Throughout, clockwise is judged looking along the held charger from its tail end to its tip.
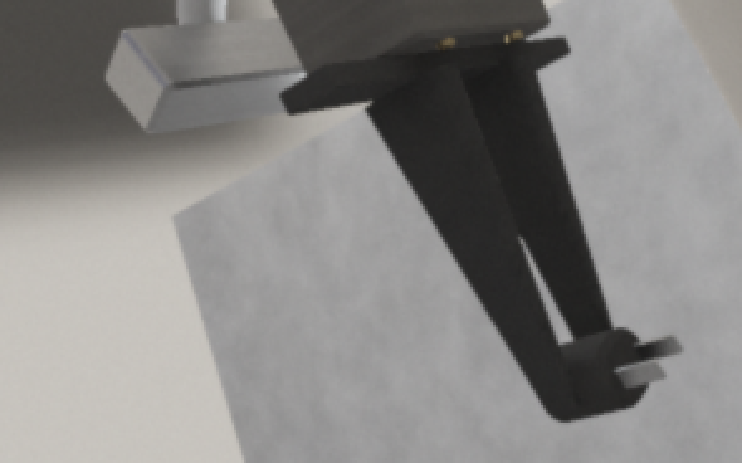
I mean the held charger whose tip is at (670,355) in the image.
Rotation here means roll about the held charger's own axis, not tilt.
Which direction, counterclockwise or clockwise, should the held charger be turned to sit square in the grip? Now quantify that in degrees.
counterclockwise, 16°
